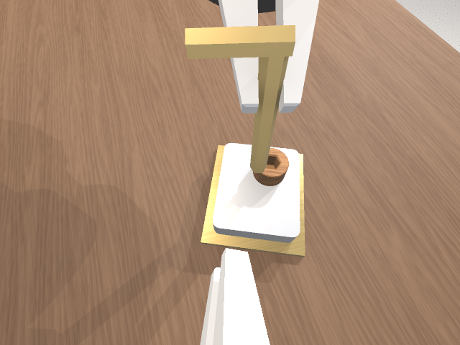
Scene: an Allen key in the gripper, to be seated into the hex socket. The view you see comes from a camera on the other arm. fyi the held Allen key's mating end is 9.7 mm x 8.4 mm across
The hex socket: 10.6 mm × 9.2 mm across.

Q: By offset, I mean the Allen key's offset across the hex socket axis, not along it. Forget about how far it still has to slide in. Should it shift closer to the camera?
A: No
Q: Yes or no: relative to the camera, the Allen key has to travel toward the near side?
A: No
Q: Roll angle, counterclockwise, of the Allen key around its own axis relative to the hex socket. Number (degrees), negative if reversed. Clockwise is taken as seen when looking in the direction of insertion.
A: +7
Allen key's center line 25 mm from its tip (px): (261, 143)
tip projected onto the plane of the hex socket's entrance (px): (257, 167)
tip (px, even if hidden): (258, 167)
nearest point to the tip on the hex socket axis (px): (271, 161)
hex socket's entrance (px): (271, 161)
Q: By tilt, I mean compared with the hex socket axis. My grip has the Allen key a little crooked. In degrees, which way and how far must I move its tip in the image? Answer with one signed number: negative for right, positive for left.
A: 2°
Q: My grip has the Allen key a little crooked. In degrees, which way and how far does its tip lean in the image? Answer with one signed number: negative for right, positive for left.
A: -2°
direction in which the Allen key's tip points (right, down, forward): [0.03, 0.48, 0.88]
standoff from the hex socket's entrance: 0 mm
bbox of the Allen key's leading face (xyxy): [251, 162, 264, 172]
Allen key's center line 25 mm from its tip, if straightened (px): (263, 143)
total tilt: 2°
